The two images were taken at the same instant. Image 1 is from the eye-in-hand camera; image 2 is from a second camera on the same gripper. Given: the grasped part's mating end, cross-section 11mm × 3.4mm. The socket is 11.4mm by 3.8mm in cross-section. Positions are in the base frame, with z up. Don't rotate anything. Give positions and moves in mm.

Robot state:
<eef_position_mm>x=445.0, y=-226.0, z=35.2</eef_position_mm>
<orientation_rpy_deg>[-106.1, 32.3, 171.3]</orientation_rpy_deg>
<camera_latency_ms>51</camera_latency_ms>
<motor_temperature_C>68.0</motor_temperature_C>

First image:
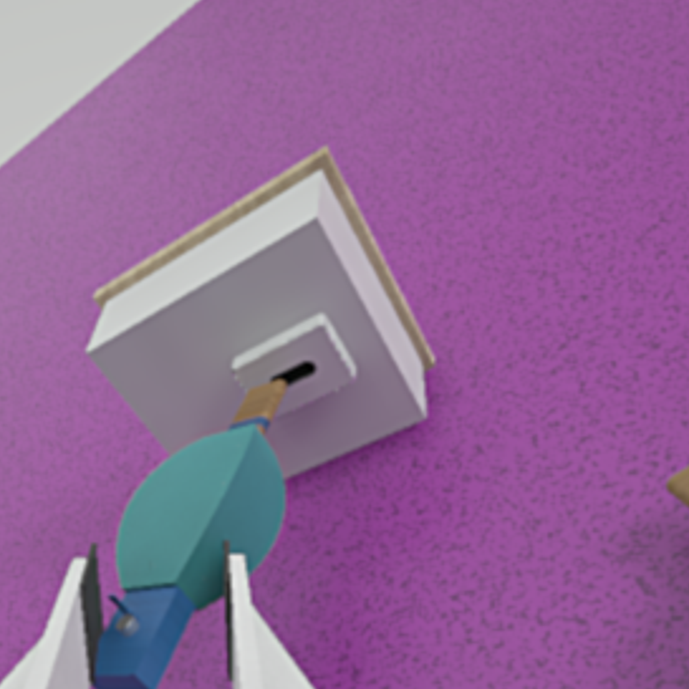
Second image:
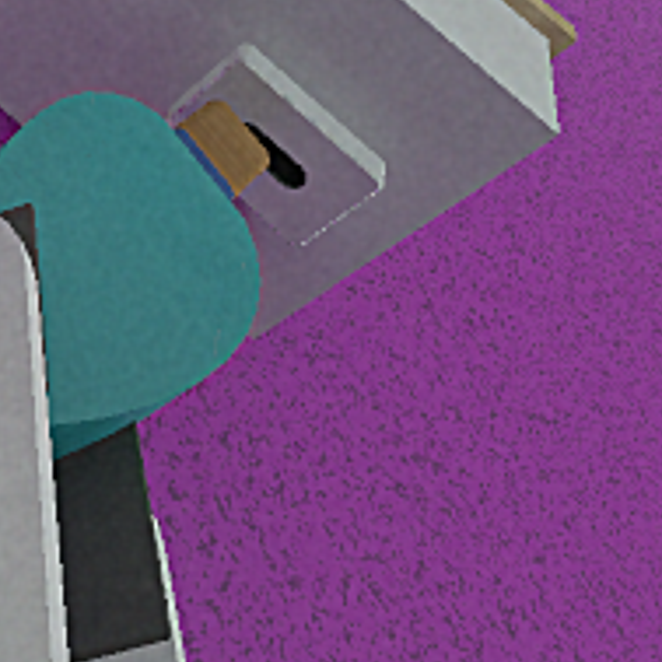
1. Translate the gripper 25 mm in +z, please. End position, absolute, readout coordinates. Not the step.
x=445.0, y=-226.0, z=60.2
